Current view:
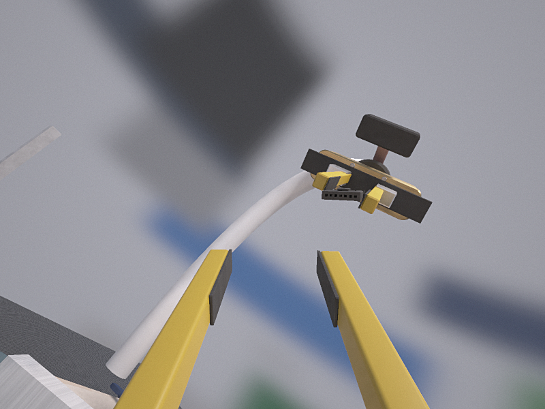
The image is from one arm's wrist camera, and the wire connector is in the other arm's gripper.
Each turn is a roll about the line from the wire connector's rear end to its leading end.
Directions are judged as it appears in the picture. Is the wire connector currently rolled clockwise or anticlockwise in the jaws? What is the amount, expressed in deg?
Anticlockwise, 23°

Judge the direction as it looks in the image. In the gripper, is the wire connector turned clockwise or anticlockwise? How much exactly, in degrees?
Anticlockwise, 23°

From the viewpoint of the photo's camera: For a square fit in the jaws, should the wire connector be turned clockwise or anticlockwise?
Clockwise
